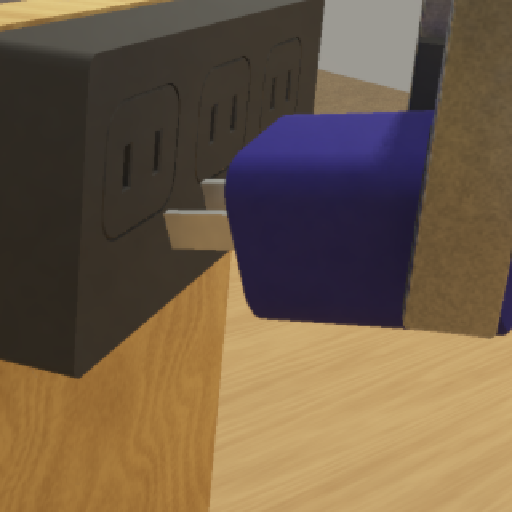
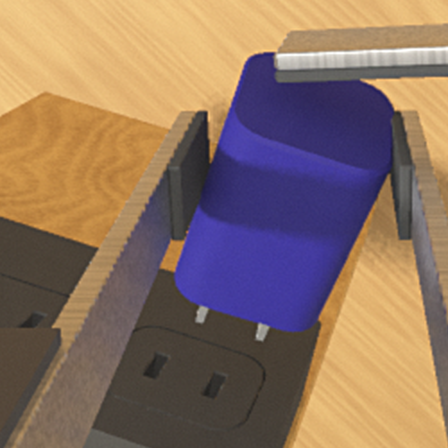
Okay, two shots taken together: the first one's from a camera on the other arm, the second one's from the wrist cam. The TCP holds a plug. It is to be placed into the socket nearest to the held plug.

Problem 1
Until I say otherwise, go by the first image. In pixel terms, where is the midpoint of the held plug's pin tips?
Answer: (187, 212)

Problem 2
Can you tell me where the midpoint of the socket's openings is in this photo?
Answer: (143, 159)

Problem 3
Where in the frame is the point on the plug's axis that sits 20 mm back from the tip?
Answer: (292, 214)

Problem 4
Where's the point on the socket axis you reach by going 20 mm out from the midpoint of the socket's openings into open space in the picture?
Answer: (249, 178)

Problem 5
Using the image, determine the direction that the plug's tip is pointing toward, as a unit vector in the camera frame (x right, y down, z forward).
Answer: [-0.89, 0.01, 0.46]

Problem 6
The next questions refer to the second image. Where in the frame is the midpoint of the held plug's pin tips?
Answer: (231, 320)

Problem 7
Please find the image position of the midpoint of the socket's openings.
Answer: (185, 374)

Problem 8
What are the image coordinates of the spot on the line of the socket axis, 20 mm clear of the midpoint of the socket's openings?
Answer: (203, 291)

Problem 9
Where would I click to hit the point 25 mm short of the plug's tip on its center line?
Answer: (266, 235)

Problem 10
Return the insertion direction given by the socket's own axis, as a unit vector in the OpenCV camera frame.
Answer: [-0.23, 0.92, 0.32]

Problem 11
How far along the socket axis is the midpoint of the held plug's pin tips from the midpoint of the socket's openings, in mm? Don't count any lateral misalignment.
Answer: 11.2 mm

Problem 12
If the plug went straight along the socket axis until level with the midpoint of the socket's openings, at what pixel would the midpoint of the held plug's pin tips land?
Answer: (221, 365)

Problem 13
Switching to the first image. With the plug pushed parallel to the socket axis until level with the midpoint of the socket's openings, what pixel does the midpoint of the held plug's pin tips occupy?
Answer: (127, 201)

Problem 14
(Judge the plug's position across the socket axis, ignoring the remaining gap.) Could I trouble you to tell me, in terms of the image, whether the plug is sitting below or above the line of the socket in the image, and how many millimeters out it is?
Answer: Below, 7.7 mm

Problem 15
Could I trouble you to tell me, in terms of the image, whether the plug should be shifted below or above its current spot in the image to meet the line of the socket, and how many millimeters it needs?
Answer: Above, 7.7 mm

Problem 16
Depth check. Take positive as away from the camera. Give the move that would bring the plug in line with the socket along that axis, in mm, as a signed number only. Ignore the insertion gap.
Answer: +3.5

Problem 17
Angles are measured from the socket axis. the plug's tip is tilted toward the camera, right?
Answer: no

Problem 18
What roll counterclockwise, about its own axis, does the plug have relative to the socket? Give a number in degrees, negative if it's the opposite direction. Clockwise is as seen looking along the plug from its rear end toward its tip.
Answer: +11

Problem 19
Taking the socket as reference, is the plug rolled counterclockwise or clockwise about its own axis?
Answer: Counterclockwise

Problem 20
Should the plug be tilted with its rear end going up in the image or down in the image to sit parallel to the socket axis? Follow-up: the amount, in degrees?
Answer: Down, 9°

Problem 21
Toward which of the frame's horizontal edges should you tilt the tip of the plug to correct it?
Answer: Toward the top edge
